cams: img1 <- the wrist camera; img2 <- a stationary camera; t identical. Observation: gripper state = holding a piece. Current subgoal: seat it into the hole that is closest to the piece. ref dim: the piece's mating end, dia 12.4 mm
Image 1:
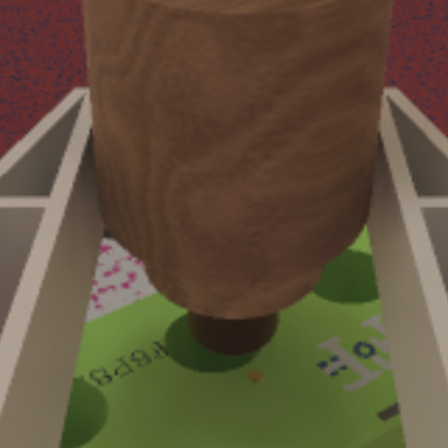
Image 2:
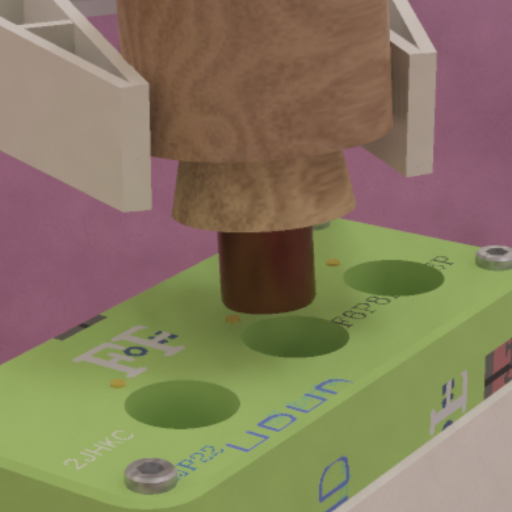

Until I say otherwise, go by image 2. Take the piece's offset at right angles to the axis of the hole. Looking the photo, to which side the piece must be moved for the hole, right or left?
Right

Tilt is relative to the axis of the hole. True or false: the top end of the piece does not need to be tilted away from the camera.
True

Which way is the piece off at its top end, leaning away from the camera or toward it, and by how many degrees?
Away from the camera, 5°

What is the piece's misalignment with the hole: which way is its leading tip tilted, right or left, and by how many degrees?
Right, 3 degrees

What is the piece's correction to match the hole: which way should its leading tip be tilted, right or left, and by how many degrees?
Left, 3 degrees

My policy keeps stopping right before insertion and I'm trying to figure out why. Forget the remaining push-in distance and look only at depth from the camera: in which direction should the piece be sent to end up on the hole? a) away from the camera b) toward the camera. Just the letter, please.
b

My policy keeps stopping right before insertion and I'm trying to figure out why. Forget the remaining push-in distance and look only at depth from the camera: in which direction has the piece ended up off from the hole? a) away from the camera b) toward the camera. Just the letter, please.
a
